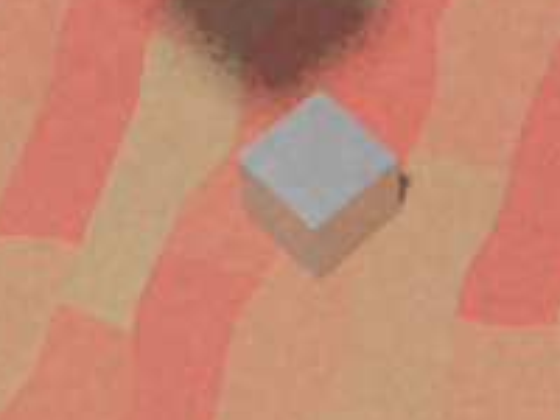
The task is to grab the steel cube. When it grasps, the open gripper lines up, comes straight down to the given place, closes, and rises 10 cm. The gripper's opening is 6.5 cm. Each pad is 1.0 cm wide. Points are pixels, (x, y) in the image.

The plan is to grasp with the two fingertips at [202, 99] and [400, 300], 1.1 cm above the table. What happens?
It's held firmly, and lifts cleanly.
